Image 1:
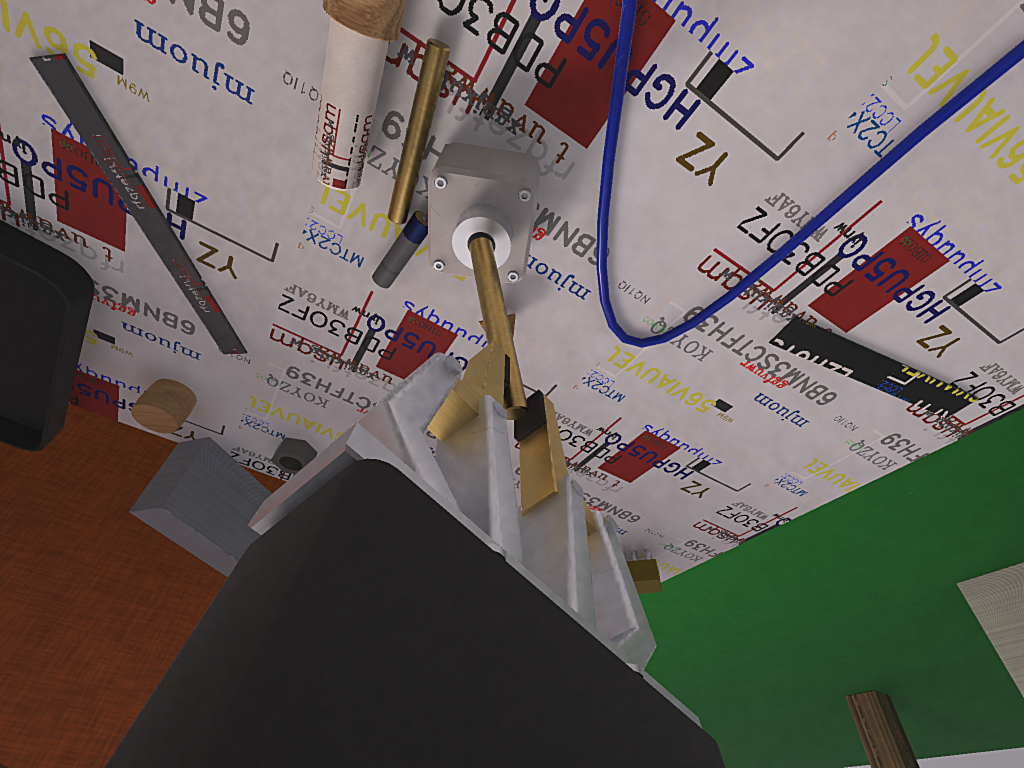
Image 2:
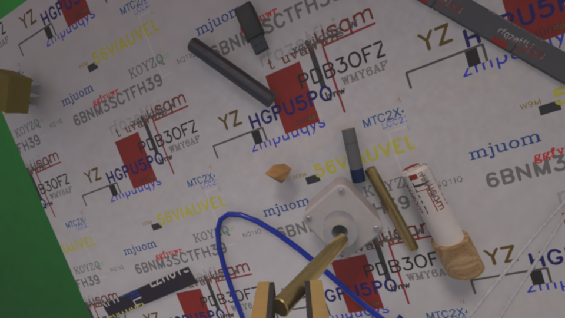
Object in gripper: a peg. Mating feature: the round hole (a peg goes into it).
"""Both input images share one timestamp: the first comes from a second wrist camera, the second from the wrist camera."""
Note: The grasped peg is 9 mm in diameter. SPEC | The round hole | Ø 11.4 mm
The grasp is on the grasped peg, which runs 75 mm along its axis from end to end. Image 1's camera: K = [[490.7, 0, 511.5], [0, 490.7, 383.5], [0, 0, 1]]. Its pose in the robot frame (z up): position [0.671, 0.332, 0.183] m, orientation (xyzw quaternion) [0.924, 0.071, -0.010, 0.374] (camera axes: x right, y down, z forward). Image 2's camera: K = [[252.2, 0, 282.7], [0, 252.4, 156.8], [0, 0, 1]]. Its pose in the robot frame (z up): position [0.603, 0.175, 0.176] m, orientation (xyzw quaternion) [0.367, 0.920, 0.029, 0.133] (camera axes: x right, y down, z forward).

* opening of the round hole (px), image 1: (481, 245)
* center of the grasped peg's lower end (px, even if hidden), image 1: (480, 245)
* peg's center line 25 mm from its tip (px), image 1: (490, 294)
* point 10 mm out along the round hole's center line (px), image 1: (478, 257)
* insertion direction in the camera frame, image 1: [0.07, -0.69, 0.72]
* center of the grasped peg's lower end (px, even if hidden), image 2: (342, 239)
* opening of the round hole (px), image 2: (339, 232)
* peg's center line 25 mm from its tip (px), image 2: (326, 256)
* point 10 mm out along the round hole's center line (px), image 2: (339, 239)
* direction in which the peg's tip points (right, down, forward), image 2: [0.57, -0.15, 0.81]
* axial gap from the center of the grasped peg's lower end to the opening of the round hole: 5.4 mm
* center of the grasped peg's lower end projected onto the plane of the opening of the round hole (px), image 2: (342, 235)
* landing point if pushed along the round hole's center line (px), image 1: (482, 238)

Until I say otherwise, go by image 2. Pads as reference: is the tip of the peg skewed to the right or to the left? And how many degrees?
right, 32°

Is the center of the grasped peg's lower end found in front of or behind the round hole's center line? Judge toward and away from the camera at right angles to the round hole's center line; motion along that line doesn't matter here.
behind

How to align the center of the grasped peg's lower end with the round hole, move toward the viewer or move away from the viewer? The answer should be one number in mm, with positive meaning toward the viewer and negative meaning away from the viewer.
2.2

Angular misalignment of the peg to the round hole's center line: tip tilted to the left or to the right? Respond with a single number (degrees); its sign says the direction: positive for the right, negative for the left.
22

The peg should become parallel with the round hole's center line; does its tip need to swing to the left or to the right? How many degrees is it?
left, 22°

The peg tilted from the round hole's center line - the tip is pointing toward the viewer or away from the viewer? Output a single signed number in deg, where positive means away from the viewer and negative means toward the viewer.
-1

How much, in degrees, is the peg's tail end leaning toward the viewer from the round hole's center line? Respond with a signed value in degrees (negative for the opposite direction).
-1

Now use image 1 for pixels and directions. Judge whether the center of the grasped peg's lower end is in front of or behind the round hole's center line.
in front

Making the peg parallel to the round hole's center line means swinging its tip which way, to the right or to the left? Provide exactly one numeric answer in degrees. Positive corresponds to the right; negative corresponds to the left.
18

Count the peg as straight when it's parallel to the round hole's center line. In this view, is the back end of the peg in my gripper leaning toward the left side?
No
